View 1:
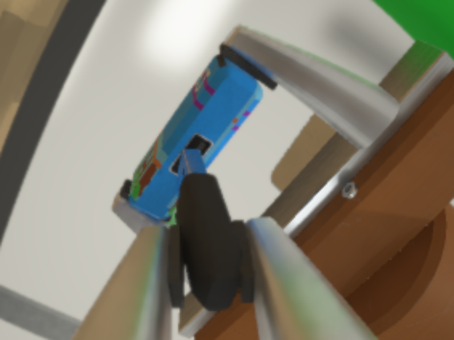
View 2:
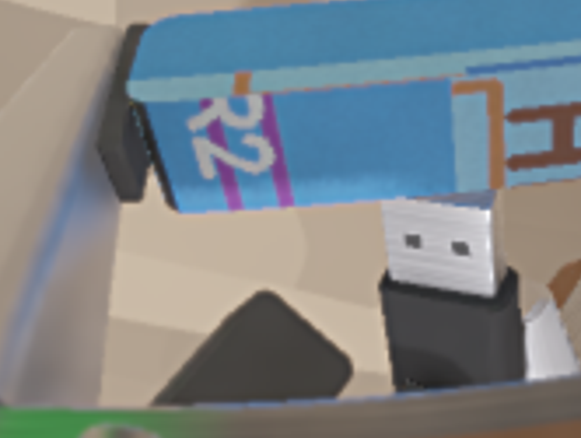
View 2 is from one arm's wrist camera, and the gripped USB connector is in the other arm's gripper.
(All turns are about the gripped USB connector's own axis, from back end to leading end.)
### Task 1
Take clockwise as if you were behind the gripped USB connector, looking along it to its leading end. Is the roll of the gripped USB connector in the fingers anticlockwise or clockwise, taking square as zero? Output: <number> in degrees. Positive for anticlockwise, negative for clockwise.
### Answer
-15
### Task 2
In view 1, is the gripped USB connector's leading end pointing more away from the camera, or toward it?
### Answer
away
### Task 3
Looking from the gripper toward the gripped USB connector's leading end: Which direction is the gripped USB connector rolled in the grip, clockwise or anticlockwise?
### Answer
clockwise
